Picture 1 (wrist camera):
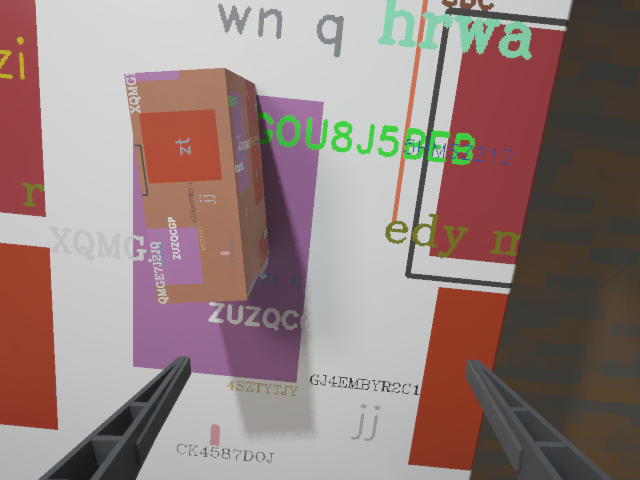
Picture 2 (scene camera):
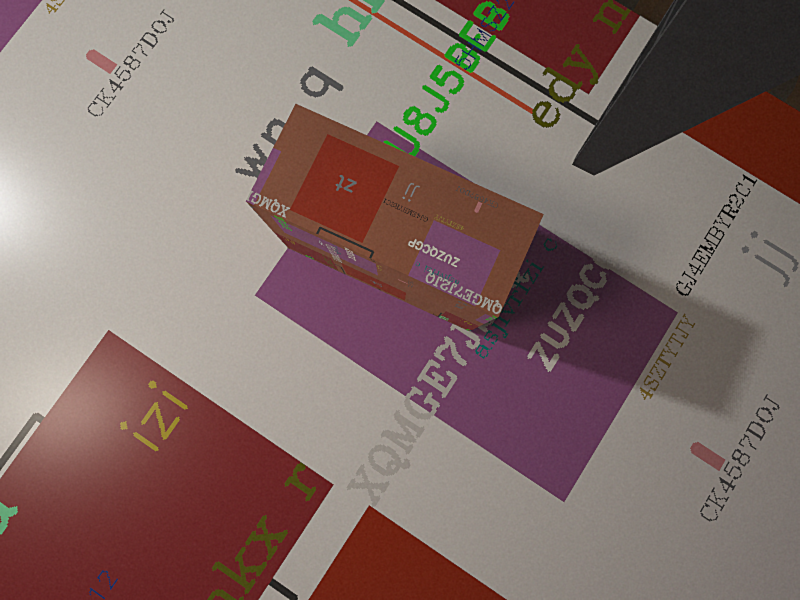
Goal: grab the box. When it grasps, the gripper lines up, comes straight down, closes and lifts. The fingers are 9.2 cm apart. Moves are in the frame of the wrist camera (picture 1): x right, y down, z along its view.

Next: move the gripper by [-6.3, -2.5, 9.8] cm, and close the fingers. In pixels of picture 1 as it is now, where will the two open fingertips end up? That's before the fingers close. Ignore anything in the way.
[125, 271] and [293, 272]

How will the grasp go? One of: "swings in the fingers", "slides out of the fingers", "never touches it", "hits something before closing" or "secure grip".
secure grip
